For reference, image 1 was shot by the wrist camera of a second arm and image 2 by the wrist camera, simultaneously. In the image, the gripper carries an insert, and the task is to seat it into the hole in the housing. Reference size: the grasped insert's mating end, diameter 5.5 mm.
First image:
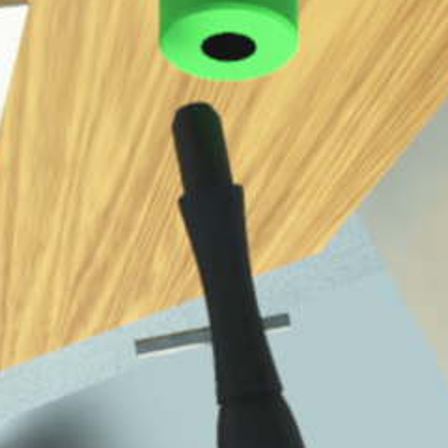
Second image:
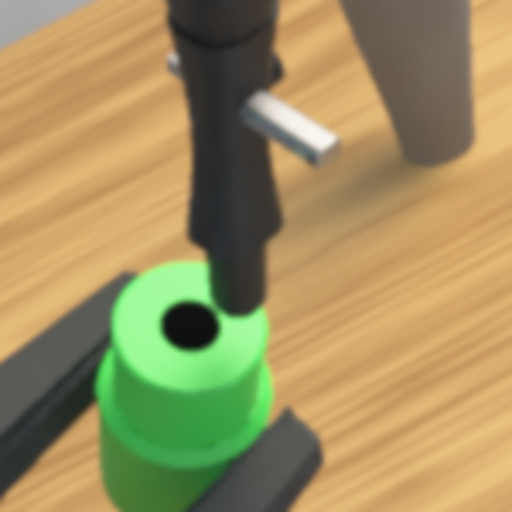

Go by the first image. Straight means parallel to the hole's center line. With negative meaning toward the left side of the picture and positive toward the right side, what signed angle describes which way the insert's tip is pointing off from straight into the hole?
-11°

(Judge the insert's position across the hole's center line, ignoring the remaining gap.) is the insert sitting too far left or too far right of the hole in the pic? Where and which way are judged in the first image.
too far left

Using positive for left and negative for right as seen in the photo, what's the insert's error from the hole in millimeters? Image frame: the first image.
+4 mm

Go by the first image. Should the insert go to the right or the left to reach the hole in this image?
The right

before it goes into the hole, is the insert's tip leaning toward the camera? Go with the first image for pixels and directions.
yes

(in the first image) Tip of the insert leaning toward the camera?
Yes

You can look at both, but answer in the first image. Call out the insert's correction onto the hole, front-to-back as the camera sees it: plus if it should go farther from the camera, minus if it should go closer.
-2 mm

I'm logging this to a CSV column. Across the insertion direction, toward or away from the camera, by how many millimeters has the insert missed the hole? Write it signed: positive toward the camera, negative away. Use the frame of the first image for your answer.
-2

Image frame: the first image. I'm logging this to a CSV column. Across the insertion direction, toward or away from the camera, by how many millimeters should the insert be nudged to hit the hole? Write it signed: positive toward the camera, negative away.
2
